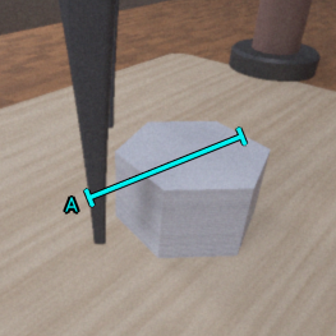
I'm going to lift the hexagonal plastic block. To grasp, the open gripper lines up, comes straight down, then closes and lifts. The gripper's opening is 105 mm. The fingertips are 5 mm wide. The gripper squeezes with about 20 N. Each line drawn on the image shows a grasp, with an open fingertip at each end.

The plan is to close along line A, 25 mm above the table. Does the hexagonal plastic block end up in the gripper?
Yes.
